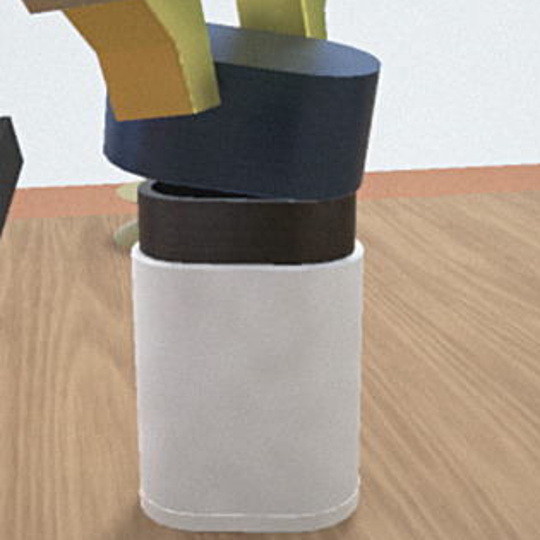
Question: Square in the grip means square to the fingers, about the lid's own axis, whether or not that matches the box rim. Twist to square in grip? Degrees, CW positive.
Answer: +20.7°

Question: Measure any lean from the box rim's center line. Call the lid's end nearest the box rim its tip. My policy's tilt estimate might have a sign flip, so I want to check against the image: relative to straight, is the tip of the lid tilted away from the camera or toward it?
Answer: The tip is tilted away from the camera.

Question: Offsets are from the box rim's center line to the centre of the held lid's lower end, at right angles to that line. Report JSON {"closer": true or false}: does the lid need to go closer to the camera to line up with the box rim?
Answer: {"closer": false}

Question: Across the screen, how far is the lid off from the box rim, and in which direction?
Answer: 2.6 mm to the left

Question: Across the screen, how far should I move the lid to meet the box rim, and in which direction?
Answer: 2.6 mm to the right

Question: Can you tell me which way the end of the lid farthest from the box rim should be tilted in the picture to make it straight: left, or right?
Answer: Left
